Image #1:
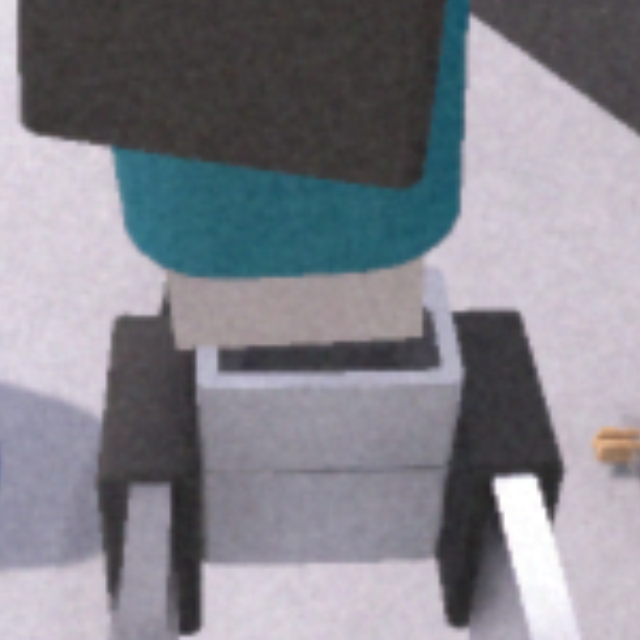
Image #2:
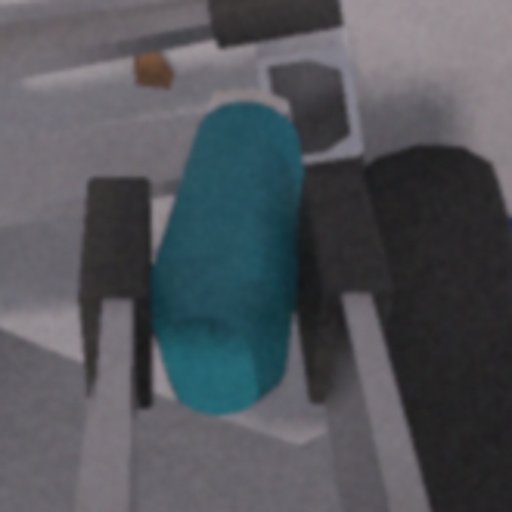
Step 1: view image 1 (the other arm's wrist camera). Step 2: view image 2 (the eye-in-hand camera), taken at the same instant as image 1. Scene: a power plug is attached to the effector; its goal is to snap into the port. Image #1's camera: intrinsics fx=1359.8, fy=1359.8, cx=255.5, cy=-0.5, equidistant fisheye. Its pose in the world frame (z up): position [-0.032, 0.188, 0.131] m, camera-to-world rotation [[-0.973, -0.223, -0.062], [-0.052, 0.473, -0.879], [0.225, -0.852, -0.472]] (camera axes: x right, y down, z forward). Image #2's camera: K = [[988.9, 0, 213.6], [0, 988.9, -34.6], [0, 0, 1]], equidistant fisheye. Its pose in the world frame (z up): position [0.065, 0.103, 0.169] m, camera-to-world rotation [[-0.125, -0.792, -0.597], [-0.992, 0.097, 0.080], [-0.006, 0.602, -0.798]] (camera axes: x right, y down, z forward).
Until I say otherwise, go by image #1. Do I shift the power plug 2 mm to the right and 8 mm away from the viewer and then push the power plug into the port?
No. Tilt the power plug's back end 3.5 degrees to the right and 6.2 degrees away from the viewer, pivoting on its tip. Then make that move, and slide it straight in.
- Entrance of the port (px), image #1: (326, 324)
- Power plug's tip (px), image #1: (297, 291)
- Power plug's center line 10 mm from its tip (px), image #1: (291, 192)
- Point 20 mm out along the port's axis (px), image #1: (335, 127)
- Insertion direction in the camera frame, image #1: [-0.01, 0.88, 0.47]
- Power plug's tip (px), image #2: (258, 138)
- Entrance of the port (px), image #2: (311, 108)
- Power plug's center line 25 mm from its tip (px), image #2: (237, 236)
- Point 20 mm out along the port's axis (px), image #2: (317, 182)
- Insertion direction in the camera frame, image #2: [0.03, -0.41, 0.91]
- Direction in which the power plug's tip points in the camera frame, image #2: [0.15, -0.36, 0.92]
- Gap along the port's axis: 11 mm
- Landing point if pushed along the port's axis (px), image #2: (258, 100)
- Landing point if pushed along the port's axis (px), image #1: (294, 393)
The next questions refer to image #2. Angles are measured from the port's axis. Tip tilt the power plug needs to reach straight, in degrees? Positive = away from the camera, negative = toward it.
-3.3°
